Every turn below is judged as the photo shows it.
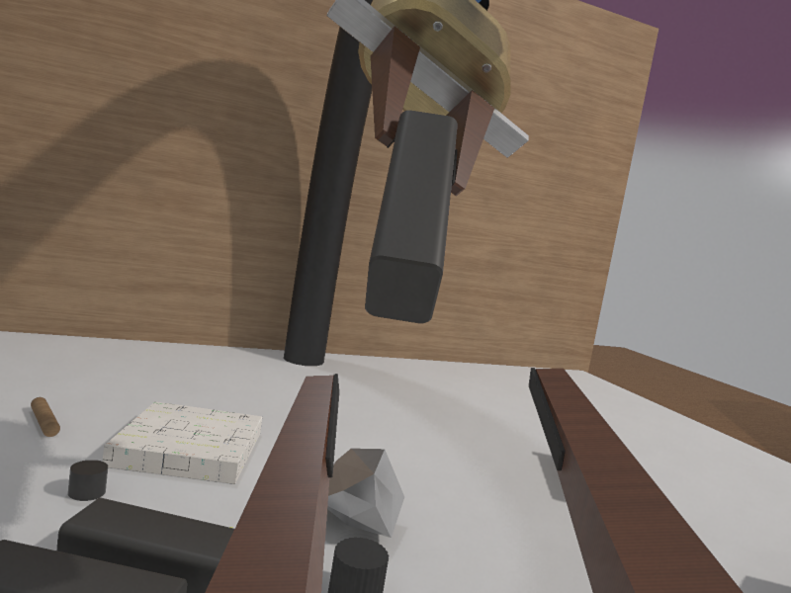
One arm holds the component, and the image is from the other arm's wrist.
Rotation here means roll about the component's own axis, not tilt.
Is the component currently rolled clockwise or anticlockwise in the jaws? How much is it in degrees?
anticlockwise, 32.0°
